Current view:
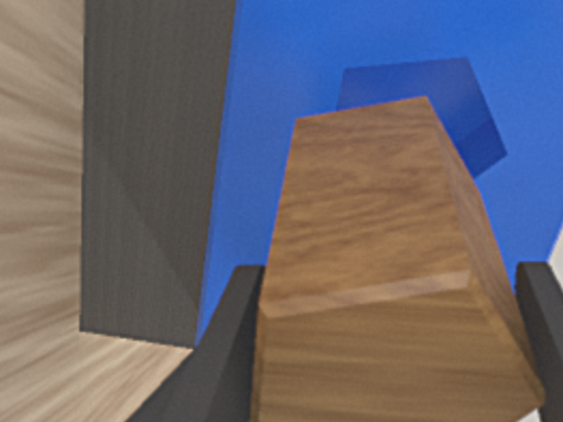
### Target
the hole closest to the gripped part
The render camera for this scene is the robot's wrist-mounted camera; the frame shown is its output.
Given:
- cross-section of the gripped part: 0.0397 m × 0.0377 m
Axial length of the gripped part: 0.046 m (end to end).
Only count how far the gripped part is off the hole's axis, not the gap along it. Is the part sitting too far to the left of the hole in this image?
Yes

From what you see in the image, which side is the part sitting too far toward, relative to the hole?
The left

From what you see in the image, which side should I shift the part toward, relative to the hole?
The right

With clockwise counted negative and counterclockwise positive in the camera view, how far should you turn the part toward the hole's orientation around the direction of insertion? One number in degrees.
-4°

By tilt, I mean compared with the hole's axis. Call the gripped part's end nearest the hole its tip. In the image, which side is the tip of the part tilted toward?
Left
